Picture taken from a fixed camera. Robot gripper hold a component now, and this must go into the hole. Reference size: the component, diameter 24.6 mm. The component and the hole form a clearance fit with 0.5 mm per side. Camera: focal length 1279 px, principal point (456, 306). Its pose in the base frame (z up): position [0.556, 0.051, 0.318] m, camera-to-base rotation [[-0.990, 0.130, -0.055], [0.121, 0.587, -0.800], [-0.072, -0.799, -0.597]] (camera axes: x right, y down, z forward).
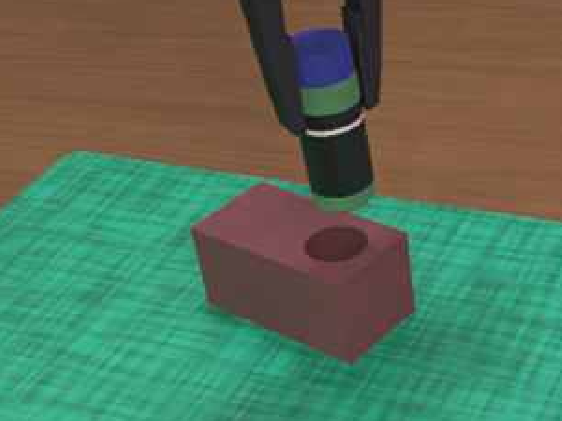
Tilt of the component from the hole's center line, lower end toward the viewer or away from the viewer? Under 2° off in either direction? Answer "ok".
ok

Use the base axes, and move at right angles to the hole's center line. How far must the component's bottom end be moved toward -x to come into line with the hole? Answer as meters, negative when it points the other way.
-0.0064

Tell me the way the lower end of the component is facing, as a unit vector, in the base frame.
[-0.04, 0.01, -1.00]

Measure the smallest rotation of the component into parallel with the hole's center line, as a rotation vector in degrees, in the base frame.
[-1, -2, 0]

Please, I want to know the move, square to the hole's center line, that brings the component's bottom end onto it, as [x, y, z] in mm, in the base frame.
[6.4, -9.3, 0.0]

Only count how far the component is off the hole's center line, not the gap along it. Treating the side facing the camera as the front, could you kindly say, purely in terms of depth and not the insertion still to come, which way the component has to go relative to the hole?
Toward the back

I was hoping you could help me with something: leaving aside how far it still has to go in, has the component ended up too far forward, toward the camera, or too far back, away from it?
forward

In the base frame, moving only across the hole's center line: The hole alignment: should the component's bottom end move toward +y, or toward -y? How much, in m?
-y, 0.0093 m

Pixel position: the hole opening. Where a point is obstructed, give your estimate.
(336, 243)

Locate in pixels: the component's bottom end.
(345, 198)

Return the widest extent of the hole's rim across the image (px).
64 px

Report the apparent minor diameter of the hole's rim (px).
35 px

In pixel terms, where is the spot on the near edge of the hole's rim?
(338, 261)

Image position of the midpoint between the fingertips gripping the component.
(330, 117)

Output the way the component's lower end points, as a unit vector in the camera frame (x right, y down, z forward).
[0.11, 0.80, 0.59]

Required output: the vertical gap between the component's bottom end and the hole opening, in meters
0.0260 m

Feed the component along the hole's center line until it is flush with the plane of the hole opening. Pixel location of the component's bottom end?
(353, 254)

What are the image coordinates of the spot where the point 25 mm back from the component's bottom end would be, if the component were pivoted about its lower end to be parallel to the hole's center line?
(336, 140)
